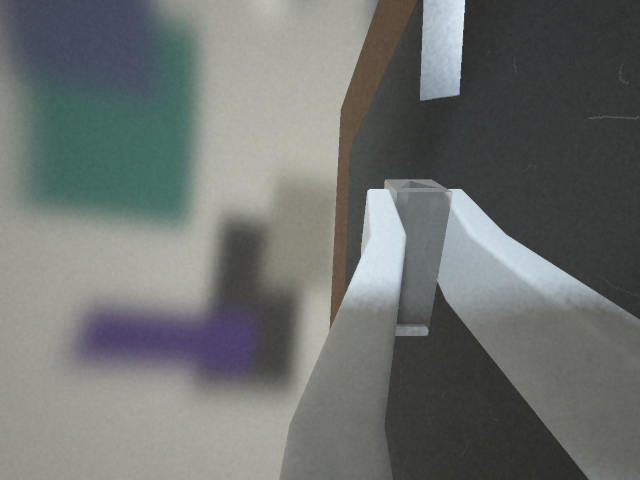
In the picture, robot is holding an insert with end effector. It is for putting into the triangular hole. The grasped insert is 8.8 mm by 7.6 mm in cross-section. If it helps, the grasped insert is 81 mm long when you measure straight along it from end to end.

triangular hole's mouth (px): (415, 185)
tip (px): (440, 100)
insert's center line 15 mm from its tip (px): (443, 33)
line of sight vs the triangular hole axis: 78 degrees
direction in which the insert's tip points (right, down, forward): [0.02, 0.98, 0.17]
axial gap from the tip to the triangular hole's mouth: 21.0 mm
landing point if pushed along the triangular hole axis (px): (428, 185)

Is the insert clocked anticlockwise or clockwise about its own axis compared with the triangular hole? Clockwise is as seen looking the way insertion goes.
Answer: clockwise

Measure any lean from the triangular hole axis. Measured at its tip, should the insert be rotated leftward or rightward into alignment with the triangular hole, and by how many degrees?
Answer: Leftward, 5°

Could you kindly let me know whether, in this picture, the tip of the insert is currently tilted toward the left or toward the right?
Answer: The tip is tilted toward the right.

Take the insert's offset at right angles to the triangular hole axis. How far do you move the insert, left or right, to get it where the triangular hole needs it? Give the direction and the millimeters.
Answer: 3.2 mm left

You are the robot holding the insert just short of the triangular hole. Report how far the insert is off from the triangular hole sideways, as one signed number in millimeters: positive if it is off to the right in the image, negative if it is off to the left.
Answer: +3.2 mm

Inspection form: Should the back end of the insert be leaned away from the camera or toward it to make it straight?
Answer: The back end should be leaned 12° toward the camera.

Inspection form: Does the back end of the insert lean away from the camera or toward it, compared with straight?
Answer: The back end leans 12° away from the camera.
